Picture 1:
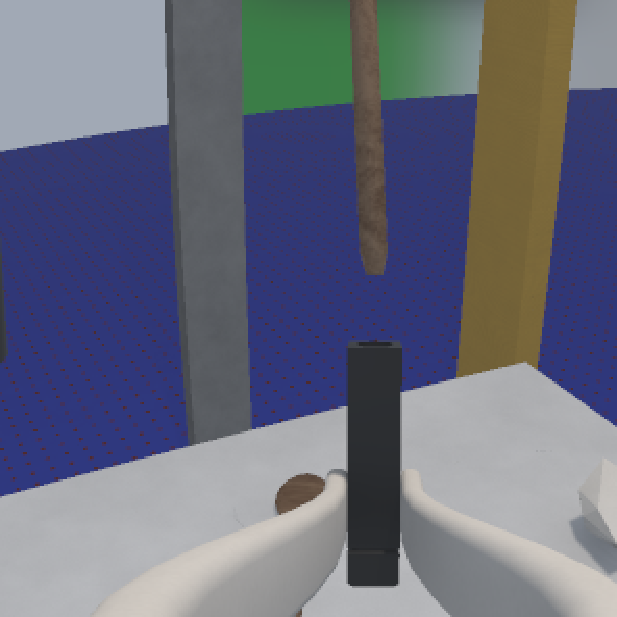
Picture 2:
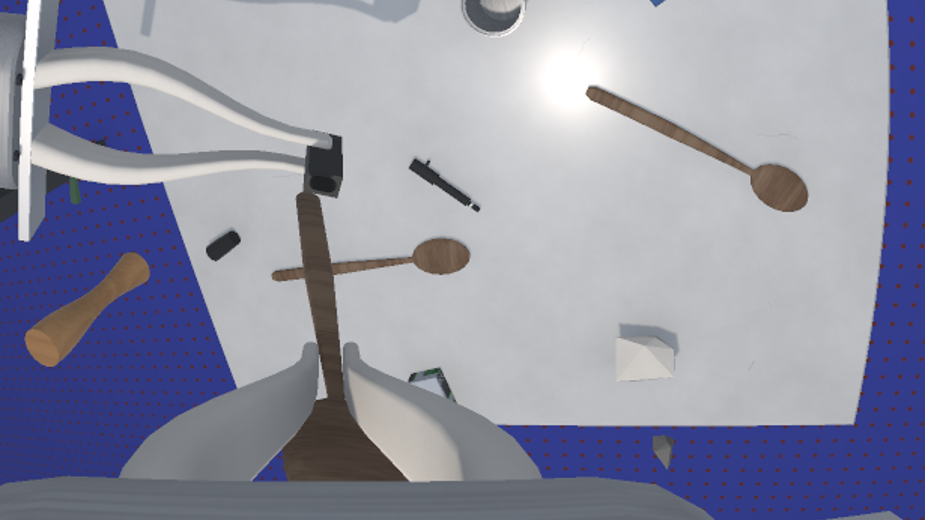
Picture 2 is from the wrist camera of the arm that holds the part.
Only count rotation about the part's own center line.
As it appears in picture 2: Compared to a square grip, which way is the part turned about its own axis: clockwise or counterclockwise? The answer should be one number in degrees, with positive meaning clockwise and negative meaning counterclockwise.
15
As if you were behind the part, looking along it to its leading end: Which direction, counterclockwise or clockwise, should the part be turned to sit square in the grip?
counterclockwise
